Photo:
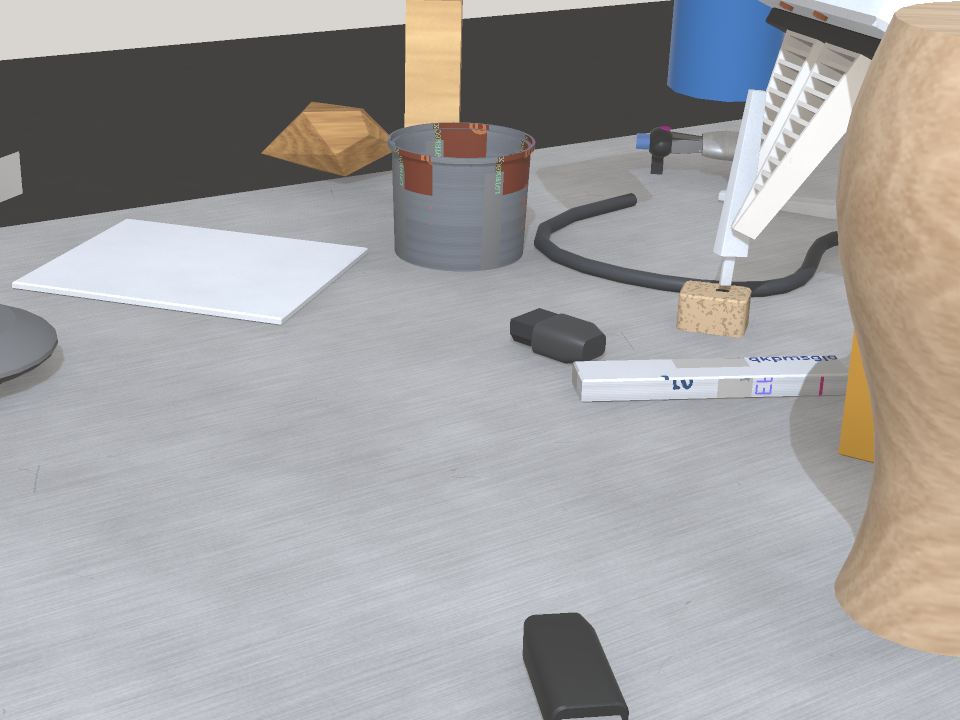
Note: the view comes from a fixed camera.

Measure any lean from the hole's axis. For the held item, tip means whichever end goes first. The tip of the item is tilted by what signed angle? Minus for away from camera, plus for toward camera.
+6°

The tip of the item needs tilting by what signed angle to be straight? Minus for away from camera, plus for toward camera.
-6°

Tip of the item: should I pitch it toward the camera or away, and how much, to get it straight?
Away, 6°

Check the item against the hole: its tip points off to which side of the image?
Left

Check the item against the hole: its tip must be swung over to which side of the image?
Right

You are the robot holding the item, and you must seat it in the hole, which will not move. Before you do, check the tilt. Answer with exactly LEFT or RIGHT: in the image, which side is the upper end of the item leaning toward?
RIGHT

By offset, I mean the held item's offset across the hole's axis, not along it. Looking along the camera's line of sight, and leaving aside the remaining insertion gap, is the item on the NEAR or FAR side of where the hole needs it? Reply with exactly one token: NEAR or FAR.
NEAR

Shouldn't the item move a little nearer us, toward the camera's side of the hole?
No

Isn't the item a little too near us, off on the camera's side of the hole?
Yes
